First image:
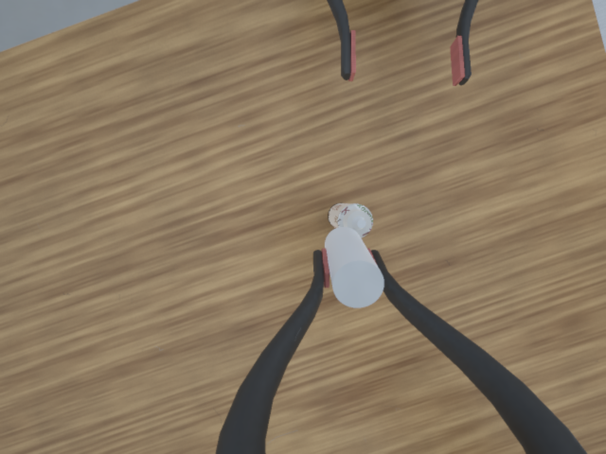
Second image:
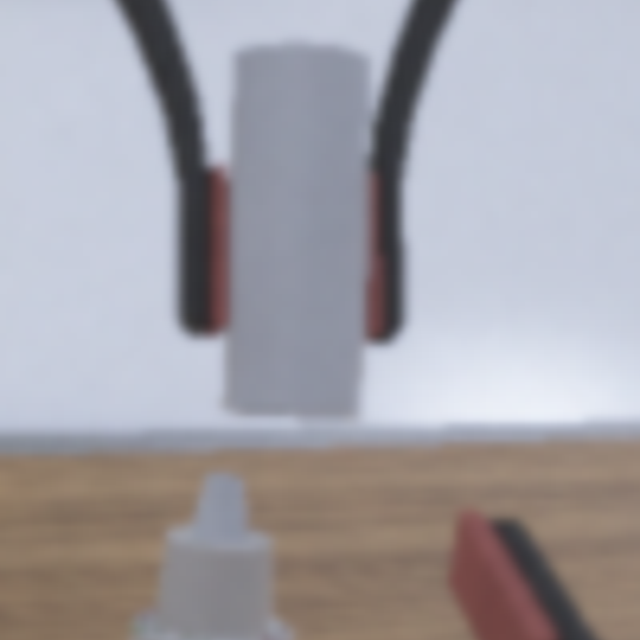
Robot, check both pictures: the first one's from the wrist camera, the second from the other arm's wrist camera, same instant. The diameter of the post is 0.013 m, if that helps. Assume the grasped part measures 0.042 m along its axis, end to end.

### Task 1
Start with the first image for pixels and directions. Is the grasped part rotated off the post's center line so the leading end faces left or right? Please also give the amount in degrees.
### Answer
0°

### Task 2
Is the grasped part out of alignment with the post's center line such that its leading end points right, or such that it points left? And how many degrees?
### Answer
0°

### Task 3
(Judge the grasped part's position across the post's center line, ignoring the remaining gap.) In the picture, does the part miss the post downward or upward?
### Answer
It misses downward in the picture.

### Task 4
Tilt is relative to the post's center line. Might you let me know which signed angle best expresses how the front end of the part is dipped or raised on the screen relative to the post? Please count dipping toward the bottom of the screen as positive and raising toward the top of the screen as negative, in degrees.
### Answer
-10°
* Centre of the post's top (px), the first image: x=361, y=223
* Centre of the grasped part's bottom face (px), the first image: x=343, y=244
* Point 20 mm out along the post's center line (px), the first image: x=370, y=227
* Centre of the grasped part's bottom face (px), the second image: x=291, y=415
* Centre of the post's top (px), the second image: x=224, y=477
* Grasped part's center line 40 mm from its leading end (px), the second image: x=301, y=71
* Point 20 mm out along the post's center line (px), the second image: x=237, y=295
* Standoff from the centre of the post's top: 6 mm
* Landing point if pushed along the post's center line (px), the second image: x=287, y=466
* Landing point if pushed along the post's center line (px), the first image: x=341, y=242
